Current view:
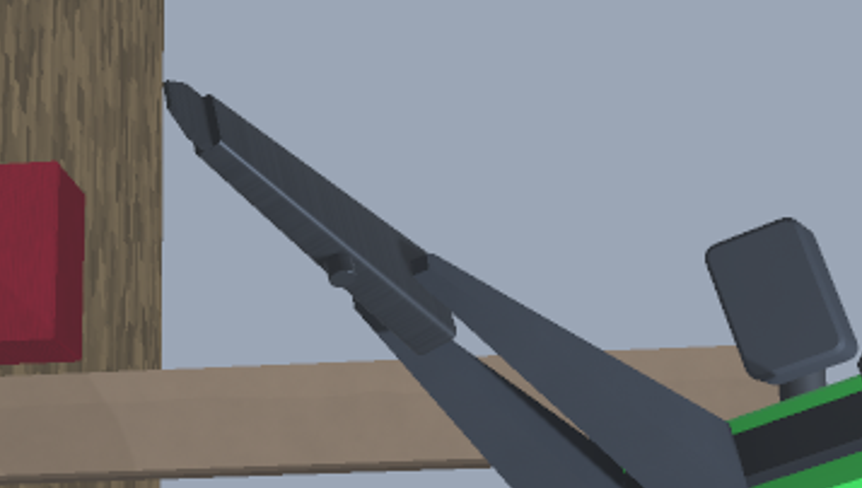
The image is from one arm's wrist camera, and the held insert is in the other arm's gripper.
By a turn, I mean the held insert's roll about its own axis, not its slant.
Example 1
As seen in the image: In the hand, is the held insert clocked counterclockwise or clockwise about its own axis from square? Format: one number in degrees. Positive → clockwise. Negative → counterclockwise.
-7
